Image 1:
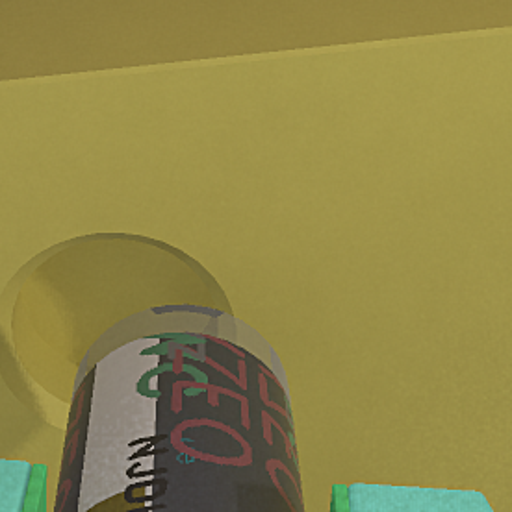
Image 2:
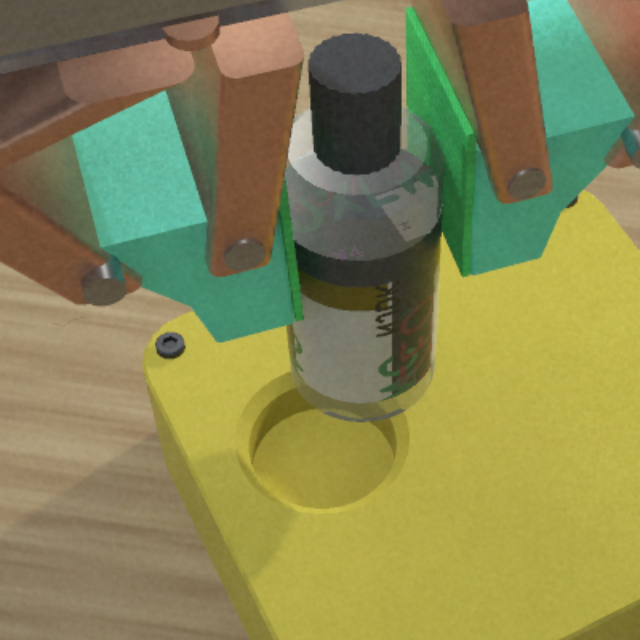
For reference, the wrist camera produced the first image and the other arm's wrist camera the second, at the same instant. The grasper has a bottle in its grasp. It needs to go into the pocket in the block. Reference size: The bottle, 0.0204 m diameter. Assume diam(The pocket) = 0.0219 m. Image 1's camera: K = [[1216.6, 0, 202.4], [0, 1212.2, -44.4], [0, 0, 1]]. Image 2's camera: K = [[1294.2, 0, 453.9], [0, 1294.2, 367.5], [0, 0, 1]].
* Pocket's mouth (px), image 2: (322, 437)
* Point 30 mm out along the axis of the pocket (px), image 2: (318, 314)
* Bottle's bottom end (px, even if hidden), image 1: (181, 386)
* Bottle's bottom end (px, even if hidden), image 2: (363, 371)
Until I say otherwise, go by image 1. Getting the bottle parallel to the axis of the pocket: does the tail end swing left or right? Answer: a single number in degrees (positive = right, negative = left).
0
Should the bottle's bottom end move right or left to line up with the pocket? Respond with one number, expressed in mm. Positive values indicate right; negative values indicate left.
-7
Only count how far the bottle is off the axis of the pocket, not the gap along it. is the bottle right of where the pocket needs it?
yes
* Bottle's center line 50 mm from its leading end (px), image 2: (355, 103)
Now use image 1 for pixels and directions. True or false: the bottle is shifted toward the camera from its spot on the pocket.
True
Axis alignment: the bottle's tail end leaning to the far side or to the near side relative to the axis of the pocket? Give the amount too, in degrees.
Near side, 3°
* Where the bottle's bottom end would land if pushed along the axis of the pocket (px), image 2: (362, 411)
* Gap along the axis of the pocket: 10 mm
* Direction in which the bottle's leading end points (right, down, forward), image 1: [-0.01, -0.27, 0.96]
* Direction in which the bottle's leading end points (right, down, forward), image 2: [-0.04, 0.61, 0.79]
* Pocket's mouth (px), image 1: (114, 339)
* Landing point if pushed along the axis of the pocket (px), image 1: (181, 320)
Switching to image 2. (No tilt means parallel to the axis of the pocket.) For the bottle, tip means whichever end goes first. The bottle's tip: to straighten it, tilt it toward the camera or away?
Away, by 3°.
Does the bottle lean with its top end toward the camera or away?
away
